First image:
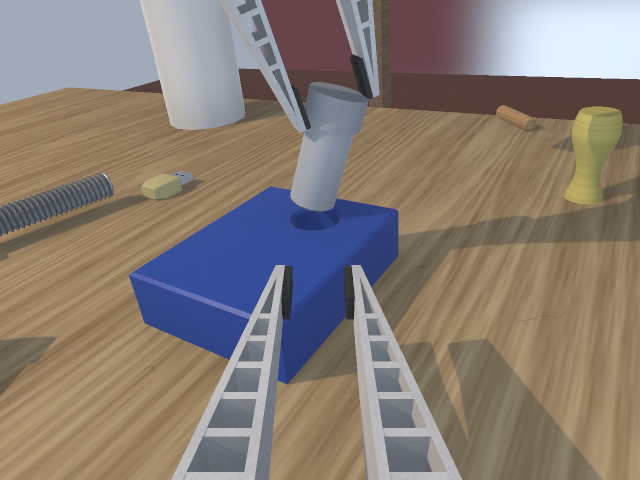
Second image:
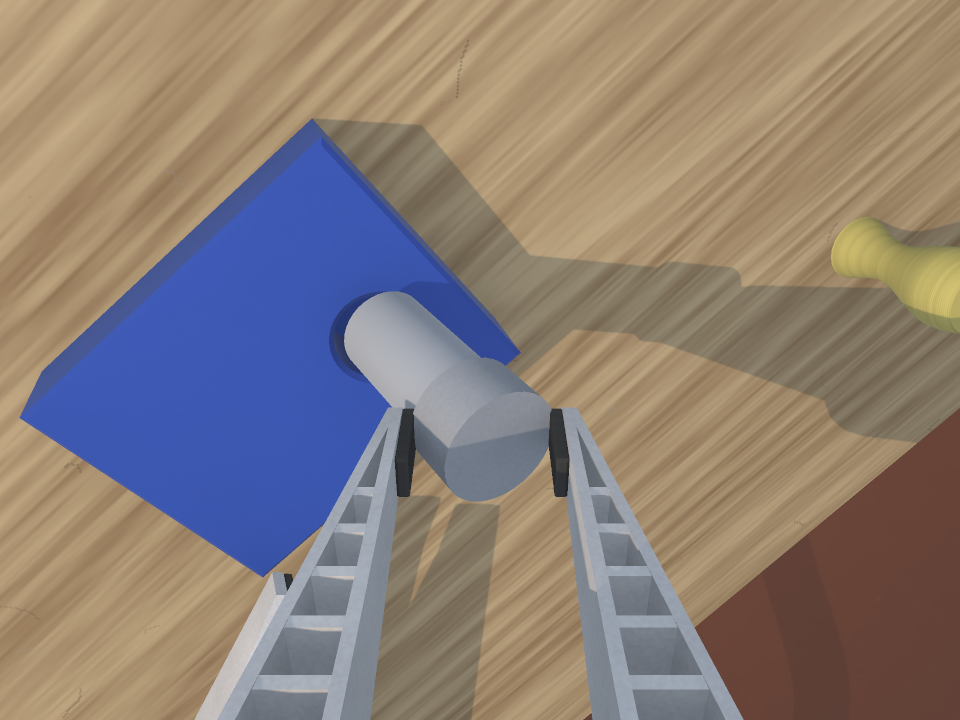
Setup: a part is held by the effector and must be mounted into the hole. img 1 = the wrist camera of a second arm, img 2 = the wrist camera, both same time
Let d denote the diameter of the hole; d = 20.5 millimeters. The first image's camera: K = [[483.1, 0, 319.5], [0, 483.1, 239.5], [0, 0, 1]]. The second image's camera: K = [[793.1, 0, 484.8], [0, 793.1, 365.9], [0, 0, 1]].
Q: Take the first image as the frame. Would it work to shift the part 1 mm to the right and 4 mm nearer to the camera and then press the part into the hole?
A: Not yet. Swing the part's back end 18° to the left, pivoting on its leading end. Then make that move, and slide it straight in.
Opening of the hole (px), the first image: (316, 217)
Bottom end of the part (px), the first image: (311, 201)
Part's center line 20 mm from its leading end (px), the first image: (322, 158)
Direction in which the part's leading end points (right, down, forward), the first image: [-0.23, 0.84, 0.49]
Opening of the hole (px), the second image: (379, 338)
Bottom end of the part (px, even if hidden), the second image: (383, 329)
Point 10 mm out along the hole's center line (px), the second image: (387, 357)
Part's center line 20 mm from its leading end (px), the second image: (427, 373)
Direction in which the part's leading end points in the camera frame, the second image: [-0.53, -0.48, 0.70]
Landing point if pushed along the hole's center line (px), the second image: (379, 320)
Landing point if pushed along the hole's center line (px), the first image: (313, 213)

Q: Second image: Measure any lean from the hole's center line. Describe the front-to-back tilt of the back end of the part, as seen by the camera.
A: Leaning away from the camera

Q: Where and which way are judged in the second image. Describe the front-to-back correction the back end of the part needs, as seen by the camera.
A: Leaning toward the camera
